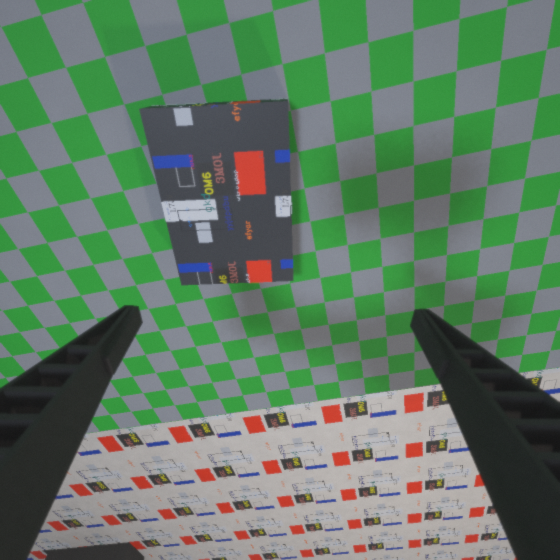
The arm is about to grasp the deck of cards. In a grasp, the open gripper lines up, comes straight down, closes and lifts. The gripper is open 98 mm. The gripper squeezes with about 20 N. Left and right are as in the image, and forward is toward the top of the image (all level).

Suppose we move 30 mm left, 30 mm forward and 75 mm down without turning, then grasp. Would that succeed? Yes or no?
Yes

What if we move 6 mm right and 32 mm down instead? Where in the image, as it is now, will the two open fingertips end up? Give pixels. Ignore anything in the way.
(180, 270) and (401, 273)

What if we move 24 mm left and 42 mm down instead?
(122, 258) and (331, 261)

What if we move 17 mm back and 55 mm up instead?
(77, 502) and (471, 506)

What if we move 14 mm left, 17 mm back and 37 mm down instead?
(147, 294) and (350, 297)

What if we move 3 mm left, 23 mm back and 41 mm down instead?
(174, 300) and (370, 303)

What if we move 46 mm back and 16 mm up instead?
(152, 433) and (401, 436)

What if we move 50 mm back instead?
(166, 405) and (388, 407)
